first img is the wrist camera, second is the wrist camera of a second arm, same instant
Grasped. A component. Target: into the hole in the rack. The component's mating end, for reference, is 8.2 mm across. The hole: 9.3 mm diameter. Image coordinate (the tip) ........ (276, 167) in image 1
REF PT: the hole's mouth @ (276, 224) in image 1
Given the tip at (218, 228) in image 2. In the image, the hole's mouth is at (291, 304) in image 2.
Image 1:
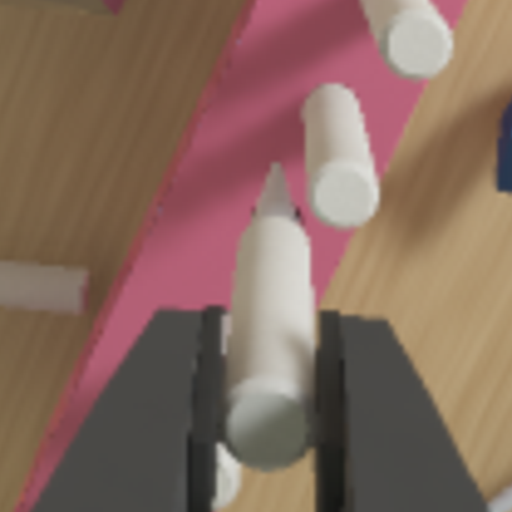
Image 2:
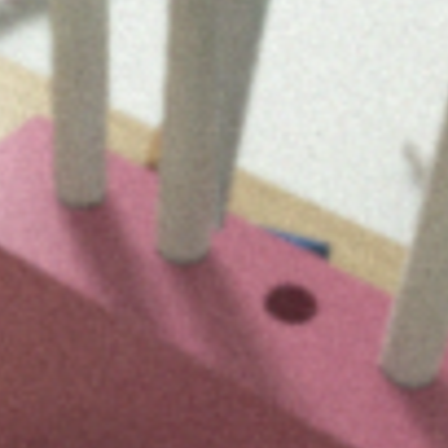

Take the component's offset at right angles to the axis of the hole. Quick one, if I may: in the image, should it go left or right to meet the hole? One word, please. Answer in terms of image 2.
right
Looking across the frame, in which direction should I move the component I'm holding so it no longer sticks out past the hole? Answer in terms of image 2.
To the right.
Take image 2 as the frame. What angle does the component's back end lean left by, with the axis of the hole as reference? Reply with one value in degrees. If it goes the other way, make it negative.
0
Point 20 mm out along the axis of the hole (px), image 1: (275, 257)
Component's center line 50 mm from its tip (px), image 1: (273, 256)
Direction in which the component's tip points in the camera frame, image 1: [0.03, -0.14, 0.99]
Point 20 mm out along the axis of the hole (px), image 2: (306, 212)
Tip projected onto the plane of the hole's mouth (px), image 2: (212, 289)
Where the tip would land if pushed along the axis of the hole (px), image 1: (277, 148)
